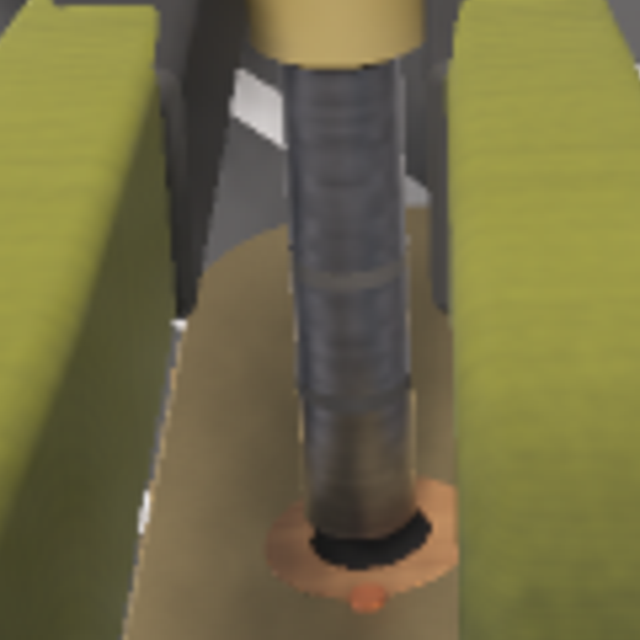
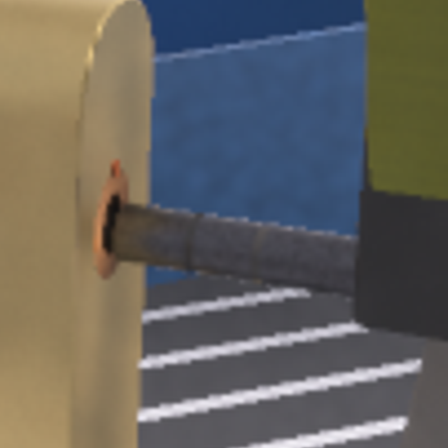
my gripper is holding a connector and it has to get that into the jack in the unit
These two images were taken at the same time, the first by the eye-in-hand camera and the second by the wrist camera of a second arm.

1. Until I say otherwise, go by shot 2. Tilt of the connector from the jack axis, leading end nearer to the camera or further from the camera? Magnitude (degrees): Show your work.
If it were straight, the connector would be seen about 74° from end-on
It's seen about 68° from end-on
Its tail end leans 74 - 68 = 6° nearer to the camera, so its leading end points further from the camera
Answer: 6° further

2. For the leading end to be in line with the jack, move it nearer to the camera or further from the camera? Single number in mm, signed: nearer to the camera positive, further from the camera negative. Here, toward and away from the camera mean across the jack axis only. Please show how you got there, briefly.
Shot 2: leading end at (116, 230), jack at (111, 224)
Shot 1: leading end at (360, 521), jack at (370, 534)
Let g be the gap along the axis, d the offset away from shot 2's camera, and s the offset downward in shot 2
s ≈ 0.6 mm
In shot 2 it looks 0.6 mm out along the axis: 0.96 g + 0.28 d = 0.6
In shot 1 it looks -0.5 mm across the axis (right is positive): -0.9 d + 0.43 s = -0.5
Solving: g = 0.4 mm, d = 0.8 mm
Answer: 0.8

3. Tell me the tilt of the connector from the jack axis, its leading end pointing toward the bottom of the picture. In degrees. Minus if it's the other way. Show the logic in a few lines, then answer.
Leading end at (116, 230)
20 mm back along its center line: (292, 258)
If it were straight, that would be at (298, 254)
The difference has a component of 4.6 px toward the bottom of the picture
At about 9.59 px/mm, that's 4.6 / 9.59 = 0.5 mm
Its tail end leans asin(0.5 / 20) = 1° that way, so its leading end points toward the top of the picture
Answer: -1

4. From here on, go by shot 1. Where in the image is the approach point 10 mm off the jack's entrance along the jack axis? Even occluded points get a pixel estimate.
(346, 380)

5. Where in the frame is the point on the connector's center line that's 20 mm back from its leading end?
(346, 204)

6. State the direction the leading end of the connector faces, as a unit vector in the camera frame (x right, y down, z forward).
[0.04, 0.93, 0.37]

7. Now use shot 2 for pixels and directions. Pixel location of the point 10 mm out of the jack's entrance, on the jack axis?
(201, 235)

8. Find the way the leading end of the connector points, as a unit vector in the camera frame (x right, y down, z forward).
[-0.89, -0.17, 0.43]

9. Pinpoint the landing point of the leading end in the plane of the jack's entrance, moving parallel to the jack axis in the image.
(113, 230)

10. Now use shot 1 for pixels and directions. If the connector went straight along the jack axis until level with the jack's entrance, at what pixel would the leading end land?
(361, 526)

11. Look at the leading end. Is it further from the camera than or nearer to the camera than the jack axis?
further
